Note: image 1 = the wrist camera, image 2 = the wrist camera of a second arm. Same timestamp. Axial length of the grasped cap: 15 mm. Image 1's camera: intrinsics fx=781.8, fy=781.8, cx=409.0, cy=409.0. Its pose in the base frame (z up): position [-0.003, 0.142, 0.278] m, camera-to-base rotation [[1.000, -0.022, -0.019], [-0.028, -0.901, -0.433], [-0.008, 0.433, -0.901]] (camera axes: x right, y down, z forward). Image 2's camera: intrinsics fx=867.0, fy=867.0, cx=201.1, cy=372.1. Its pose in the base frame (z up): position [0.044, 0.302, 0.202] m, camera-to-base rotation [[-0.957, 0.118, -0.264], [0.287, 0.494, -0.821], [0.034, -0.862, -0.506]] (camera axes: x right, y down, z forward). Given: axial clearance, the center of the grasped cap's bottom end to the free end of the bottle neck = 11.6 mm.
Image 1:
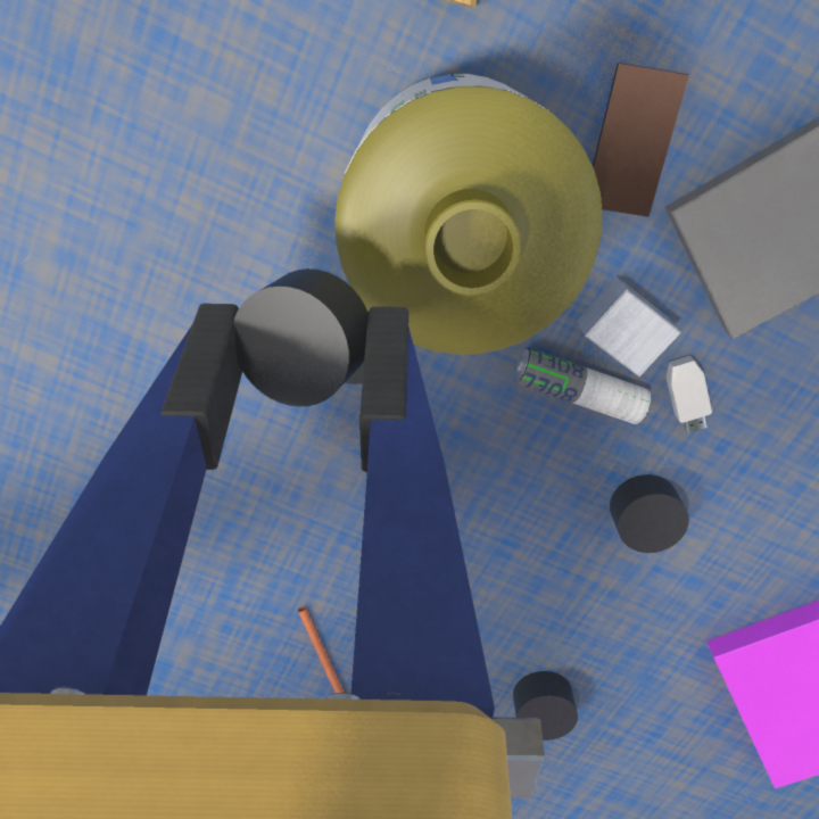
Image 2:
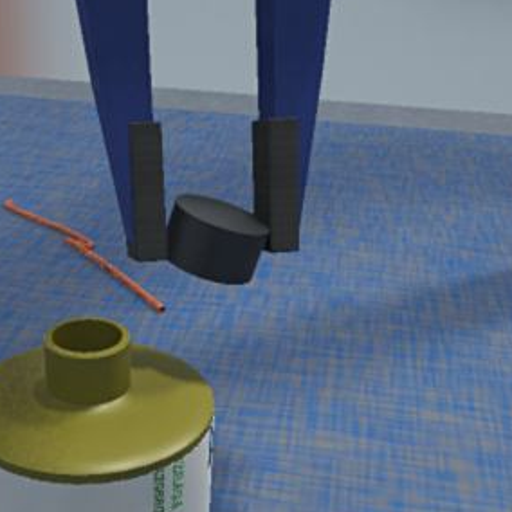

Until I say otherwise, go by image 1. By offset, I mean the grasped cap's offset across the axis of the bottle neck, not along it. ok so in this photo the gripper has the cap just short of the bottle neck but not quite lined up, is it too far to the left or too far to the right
too far to the left
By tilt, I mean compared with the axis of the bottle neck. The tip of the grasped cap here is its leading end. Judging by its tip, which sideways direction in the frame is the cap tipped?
Right
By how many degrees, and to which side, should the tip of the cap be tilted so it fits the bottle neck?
16° to the left
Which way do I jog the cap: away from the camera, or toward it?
toward
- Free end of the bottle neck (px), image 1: (473, 249)
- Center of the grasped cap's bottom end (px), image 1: (316, 326)
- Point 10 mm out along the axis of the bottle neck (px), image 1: (476, 260)
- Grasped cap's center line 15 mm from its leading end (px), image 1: (290, 347)
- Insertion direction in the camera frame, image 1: [0.01, -0.43, 0.90]
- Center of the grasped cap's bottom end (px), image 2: (206, 263)
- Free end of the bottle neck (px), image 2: (87, 335)
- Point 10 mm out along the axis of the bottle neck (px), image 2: (85, 302)
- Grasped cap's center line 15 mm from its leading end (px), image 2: (222, 215)
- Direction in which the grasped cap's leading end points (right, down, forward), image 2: [-0.31, 0.85, 0.42]
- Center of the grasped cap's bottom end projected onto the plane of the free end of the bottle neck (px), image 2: (204, 299)
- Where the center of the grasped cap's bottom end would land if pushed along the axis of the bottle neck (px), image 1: (322, 310)
